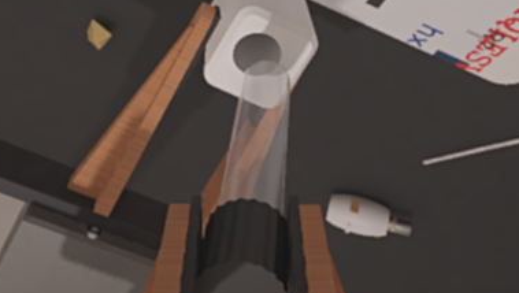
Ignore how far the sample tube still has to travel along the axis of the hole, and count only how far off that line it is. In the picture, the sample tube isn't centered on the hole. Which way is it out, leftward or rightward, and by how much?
Rightward, 2.0 mm
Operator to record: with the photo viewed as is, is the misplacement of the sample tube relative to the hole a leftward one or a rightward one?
Rightward
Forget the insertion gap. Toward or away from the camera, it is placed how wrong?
Too far away from the camera
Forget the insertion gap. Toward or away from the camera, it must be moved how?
Toward the camera
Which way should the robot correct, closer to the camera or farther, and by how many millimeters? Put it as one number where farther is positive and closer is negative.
-3.8 mm
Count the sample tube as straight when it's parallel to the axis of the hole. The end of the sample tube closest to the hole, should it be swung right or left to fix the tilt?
It should be swung left.
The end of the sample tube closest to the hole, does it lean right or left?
It leans right.
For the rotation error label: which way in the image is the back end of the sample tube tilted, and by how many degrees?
Left, 7°
